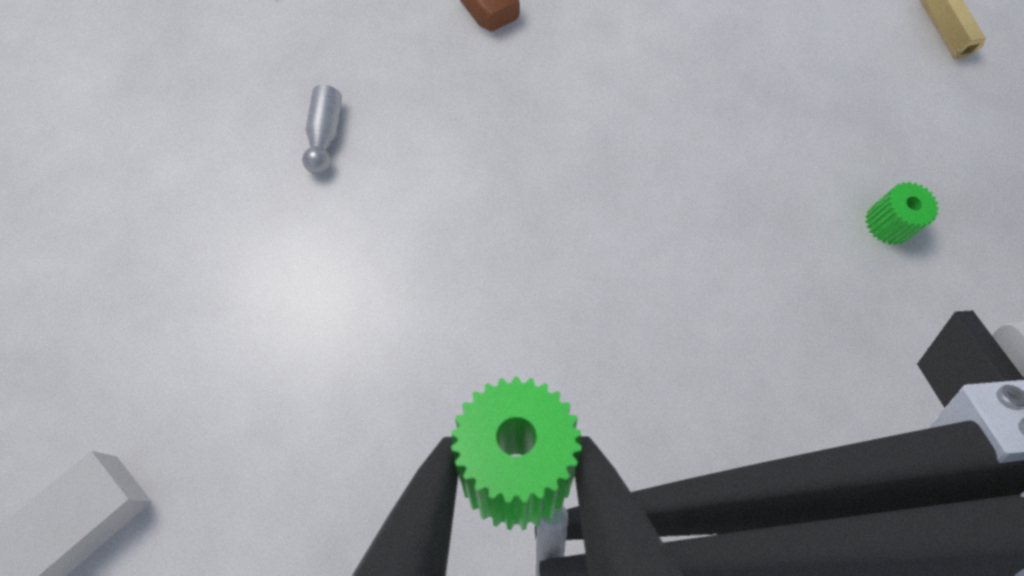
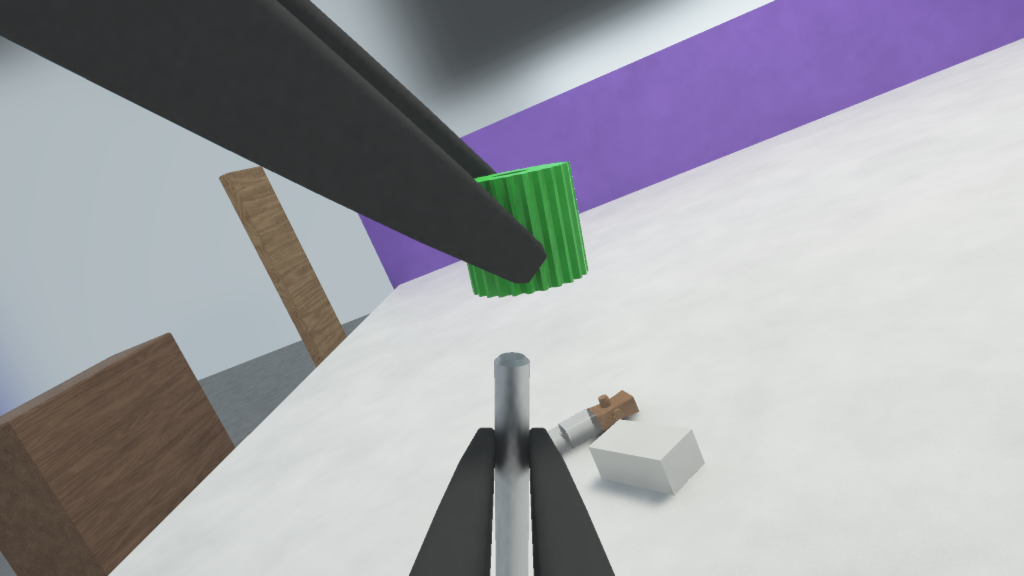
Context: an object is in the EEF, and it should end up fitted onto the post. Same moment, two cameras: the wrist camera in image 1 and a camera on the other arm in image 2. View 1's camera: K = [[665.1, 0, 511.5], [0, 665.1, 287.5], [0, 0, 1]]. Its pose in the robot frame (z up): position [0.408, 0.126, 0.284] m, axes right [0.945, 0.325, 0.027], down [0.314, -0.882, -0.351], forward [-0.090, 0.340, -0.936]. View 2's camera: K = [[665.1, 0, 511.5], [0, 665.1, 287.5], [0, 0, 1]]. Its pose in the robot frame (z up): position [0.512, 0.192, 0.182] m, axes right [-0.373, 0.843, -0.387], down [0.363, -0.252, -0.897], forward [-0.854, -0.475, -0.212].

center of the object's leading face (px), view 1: (516, 471)
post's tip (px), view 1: (552, 513)
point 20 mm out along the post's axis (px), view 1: (555, 463)
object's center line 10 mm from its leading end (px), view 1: (516, 454)
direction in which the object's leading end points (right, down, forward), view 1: [0.01, 0.53, 0.85]
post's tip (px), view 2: (511, 356)
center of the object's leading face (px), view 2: (530, 280)
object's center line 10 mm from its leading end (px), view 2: (519, 225)
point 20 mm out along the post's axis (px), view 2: (511, 241)
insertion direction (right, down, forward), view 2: [0.00, 0.98, 0.22]
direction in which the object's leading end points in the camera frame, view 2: [0.19, 0.96, 0.21]
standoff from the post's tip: 12 mm
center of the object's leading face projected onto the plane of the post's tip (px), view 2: (530, 344)
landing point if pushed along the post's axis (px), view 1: (517, 500)

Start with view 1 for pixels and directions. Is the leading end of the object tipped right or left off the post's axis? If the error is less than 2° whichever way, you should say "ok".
ok

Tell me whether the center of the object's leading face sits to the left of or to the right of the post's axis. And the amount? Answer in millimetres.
7 mm left

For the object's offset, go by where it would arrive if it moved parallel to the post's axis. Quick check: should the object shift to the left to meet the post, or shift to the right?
It should shift to the right.

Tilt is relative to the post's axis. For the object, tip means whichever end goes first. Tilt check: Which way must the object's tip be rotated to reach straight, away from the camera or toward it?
The tip must be rotated 11° toward the camera.

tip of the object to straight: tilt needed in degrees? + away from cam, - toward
-11°

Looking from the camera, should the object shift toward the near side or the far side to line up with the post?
Near side

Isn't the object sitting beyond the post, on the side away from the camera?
Yes
